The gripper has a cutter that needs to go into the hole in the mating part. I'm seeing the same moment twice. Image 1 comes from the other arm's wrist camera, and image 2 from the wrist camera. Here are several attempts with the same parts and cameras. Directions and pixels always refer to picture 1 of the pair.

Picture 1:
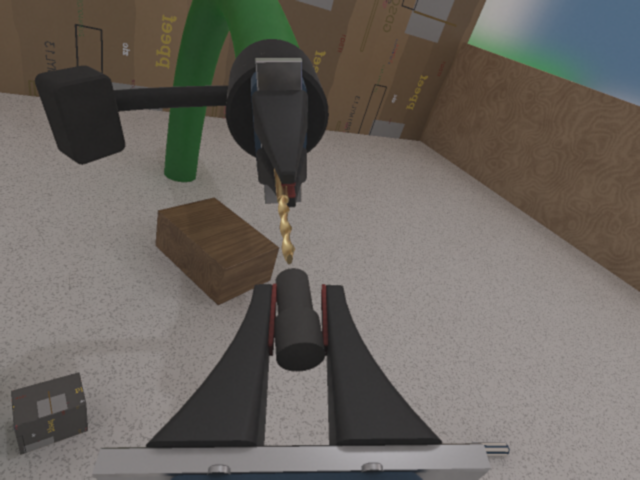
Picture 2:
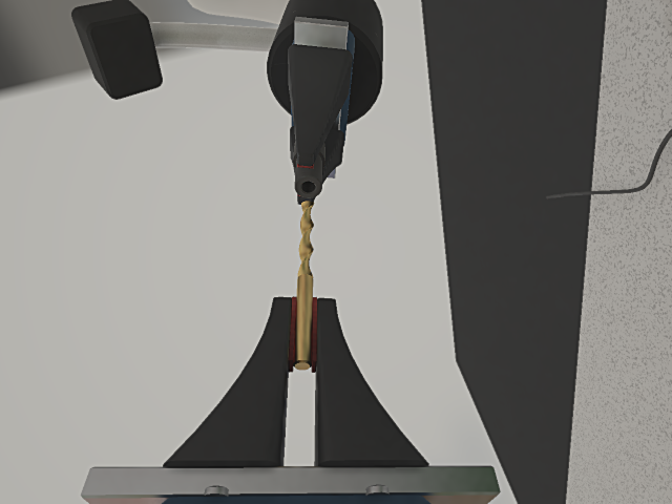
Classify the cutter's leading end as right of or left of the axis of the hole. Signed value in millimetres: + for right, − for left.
0

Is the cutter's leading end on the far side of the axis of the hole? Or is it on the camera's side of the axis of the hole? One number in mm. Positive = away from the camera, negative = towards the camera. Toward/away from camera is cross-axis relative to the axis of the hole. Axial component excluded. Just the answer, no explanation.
0

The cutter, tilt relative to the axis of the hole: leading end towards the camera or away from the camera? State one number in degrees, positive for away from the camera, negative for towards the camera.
0.0

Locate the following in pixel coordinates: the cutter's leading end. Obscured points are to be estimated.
(289, 259)

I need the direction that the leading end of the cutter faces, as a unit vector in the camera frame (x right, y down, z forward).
[0.14, 0.63, -0.76]

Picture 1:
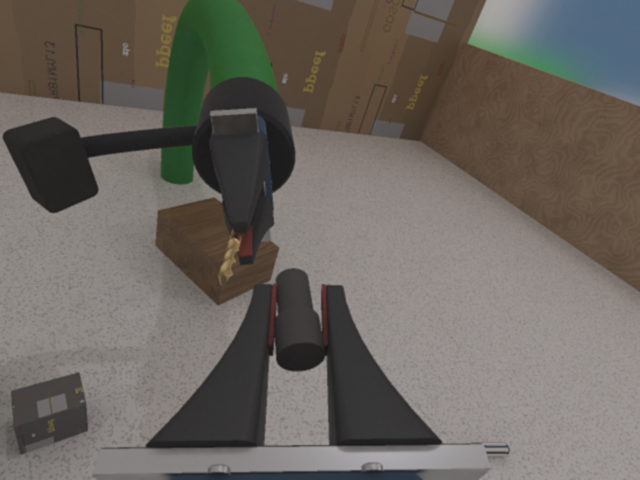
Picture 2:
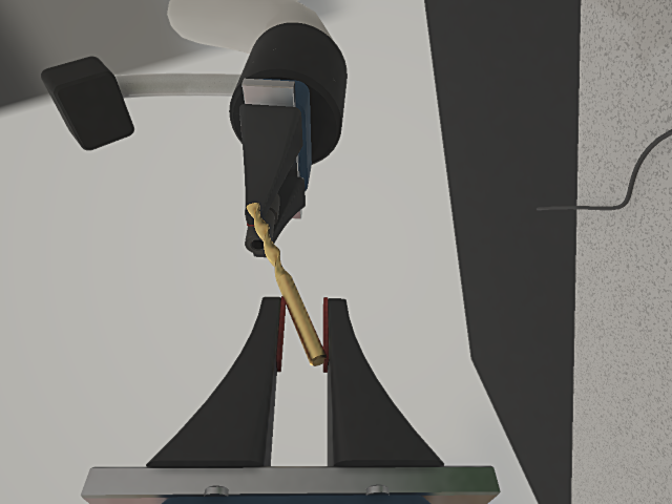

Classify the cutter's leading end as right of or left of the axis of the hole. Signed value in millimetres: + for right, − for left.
-25

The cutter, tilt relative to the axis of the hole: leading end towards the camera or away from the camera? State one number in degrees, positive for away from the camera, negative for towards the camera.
-21.0

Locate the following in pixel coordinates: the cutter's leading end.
(223, 281)

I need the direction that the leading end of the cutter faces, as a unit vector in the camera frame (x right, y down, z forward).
[0.11, 0.31, -0.94]

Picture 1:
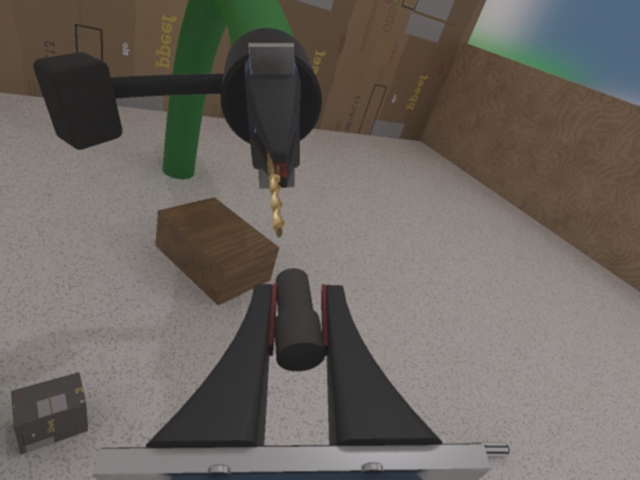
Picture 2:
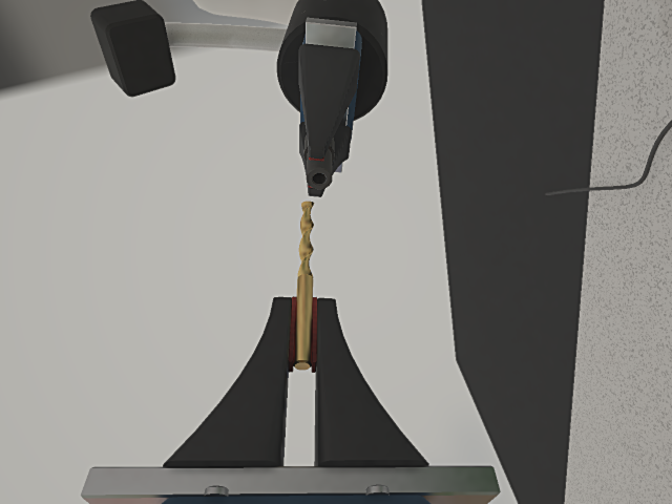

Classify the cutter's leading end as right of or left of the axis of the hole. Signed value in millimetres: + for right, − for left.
-3

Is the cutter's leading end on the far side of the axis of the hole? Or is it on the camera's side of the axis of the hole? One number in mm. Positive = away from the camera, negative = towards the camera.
-5

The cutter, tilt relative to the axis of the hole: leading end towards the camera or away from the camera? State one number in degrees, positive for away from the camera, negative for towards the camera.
0.0

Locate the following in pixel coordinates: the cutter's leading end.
(279, 232)

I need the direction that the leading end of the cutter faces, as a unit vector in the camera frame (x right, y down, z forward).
[0.14, 0.63, -0.76]

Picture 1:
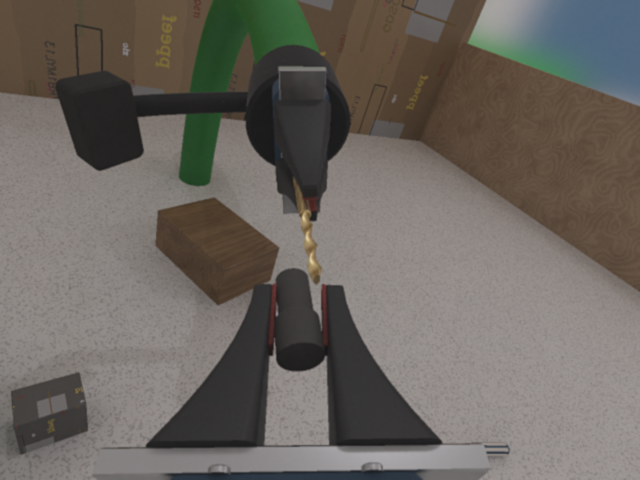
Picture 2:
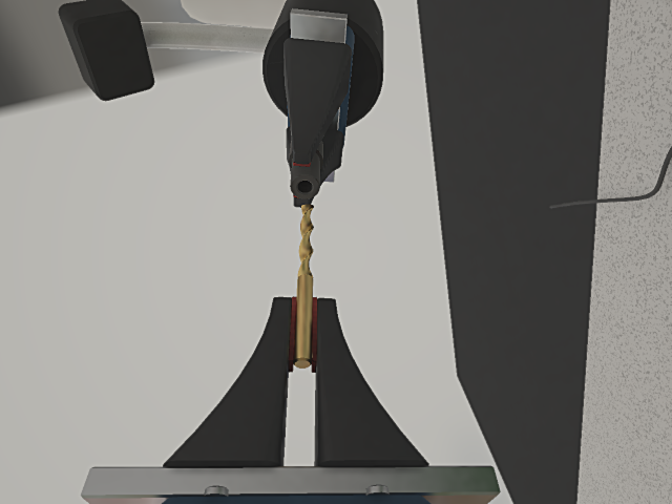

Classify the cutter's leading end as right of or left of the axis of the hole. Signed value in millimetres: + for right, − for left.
9

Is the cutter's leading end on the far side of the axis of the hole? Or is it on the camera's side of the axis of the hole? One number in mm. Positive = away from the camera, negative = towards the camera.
2

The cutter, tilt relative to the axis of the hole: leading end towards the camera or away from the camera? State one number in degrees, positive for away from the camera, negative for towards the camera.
0.0

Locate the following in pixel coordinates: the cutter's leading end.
(316, 279)

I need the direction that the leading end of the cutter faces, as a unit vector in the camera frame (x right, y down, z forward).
[0.14, 0.63, -0.76]

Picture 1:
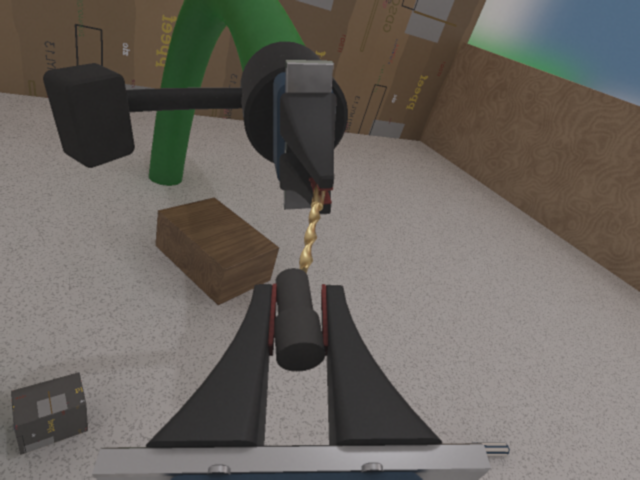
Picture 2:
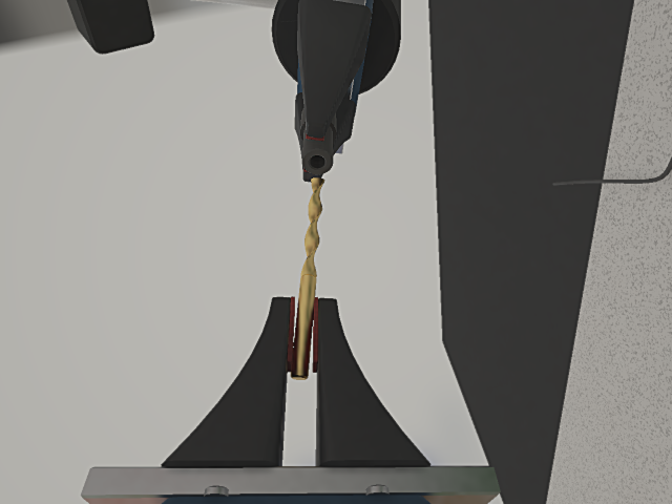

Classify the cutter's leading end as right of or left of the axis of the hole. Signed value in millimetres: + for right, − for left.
5

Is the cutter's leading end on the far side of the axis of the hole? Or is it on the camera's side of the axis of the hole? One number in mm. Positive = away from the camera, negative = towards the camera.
1

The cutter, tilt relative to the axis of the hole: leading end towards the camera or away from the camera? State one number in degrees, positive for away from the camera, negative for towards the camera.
1.0

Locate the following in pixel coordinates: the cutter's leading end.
(303, 271)

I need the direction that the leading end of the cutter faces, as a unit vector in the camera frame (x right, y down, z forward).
[-0.11, 0.66, -0.74]

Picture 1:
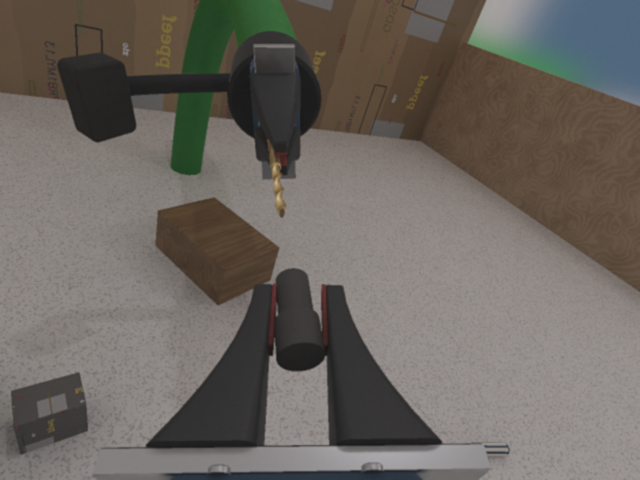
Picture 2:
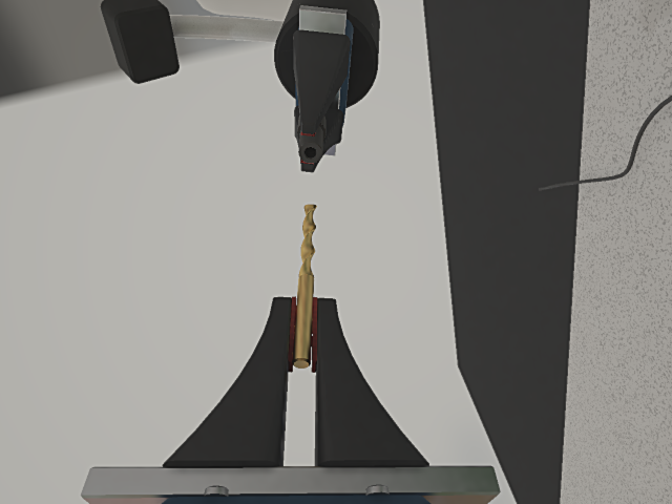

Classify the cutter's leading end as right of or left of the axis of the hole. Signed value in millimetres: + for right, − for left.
-1

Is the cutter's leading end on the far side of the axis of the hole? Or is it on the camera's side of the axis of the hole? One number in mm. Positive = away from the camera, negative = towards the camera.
1

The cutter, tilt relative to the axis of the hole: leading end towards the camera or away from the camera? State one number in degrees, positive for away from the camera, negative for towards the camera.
0.7

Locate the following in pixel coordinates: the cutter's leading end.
(282, 213)

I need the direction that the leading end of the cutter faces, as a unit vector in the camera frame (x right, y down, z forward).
[0.15, 0.64, -0.75]
